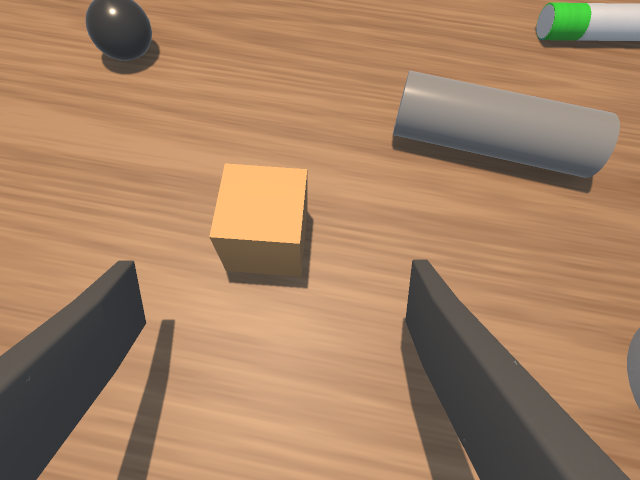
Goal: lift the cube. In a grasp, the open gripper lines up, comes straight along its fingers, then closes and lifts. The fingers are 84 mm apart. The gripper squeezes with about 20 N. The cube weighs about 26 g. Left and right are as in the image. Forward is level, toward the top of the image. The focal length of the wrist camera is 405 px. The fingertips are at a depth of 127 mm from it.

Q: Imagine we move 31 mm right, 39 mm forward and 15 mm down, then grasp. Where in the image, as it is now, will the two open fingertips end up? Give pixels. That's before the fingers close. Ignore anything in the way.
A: [255, 211] and [468, 211]

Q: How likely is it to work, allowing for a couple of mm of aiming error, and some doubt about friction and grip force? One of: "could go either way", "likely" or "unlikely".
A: unlikely

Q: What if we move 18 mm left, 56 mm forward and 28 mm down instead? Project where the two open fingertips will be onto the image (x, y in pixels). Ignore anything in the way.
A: [147, 190] and [341, 190]

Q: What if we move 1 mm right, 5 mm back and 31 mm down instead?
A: [171, 333] and [394, 332]

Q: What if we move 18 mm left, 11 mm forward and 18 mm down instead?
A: [113, 280] and [345, 279]
